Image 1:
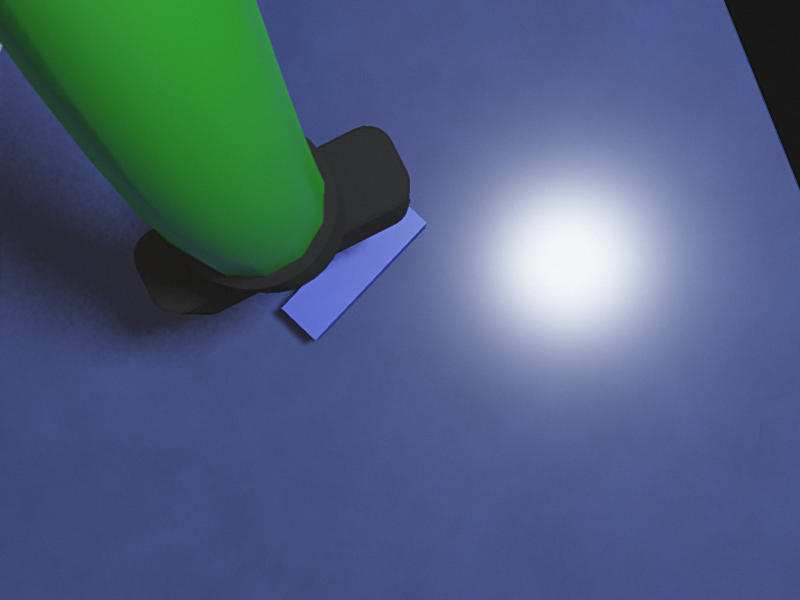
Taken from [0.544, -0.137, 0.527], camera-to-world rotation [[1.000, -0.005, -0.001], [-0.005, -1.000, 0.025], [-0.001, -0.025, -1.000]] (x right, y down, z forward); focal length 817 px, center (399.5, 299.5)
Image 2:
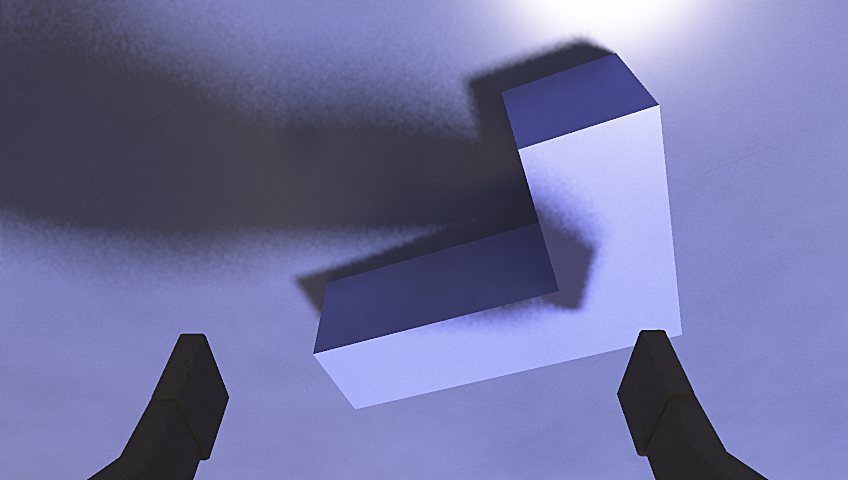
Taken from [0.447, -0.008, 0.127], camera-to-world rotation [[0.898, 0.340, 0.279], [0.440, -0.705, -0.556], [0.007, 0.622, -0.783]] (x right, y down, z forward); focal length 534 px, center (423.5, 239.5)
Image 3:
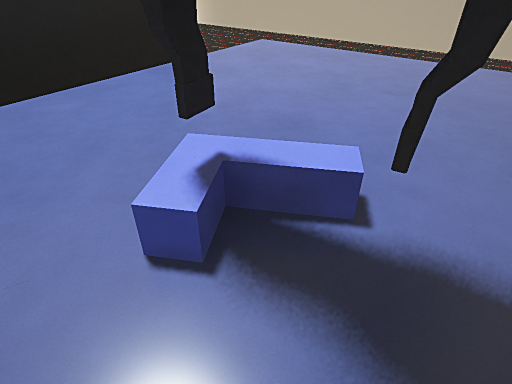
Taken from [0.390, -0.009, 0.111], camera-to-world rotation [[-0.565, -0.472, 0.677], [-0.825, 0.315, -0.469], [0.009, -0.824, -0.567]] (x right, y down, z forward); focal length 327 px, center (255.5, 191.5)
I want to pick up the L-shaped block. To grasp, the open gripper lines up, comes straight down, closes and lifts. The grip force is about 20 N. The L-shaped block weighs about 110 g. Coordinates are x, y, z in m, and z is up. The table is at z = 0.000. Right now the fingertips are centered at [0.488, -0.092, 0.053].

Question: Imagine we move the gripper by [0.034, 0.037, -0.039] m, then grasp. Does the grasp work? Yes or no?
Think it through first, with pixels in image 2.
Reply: Open fingertips: [431, 196] and [780, 194]
Their height above the table: 0.014 m
Way in: clear.
The fingers overlap it by 0.015 m from their tips.
Width at the pads: 0.035 m
Once gripped, the pads press on it head-on.
Weight: about 110 g
Center of mass: [515, 271], 0.031 m horizontally from the middle of where it's gripped
The pads can hold that.
Answer: Yes
